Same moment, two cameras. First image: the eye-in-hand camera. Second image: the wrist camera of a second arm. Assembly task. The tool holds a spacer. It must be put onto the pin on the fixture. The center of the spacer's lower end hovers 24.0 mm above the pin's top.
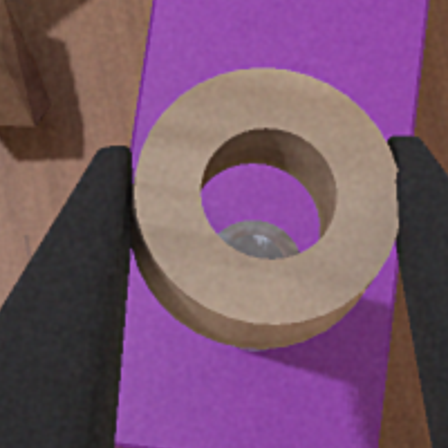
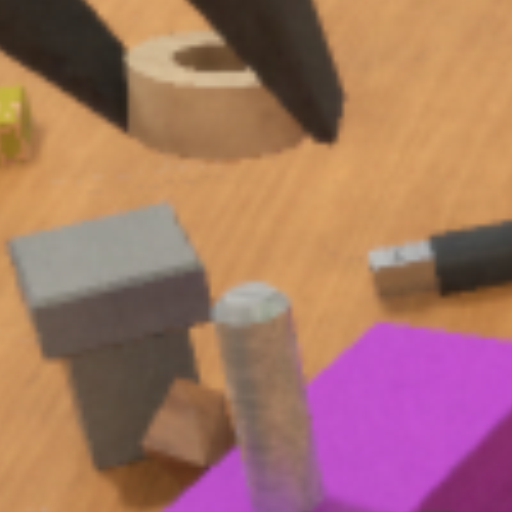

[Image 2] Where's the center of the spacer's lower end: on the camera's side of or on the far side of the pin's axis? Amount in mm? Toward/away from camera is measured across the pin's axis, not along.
0.2 mm to the camera's side
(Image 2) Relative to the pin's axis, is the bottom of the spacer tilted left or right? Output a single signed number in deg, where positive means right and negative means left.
-9
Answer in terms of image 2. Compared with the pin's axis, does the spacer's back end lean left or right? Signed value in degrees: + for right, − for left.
9
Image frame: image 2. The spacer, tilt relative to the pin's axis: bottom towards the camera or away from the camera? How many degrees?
2° towards
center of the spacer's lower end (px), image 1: (255, 225)
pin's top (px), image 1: (252, 266)
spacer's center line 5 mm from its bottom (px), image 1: (262, 209)
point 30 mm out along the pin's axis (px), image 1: (250, 213)
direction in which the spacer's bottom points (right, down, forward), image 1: [-0.12, 0.33, 0.94]
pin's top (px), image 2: (248, 293)
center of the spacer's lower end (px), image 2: (219, 130)
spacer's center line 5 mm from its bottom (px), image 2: (218, 94)
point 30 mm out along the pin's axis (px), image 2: (208, 88)
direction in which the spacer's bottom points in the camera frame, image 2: [-0.05, 0.88, 0.47]
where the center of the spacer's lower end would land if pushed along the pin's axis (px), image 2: (251, 293)
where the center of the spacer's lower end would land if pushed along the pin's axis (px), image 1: (256, 266)
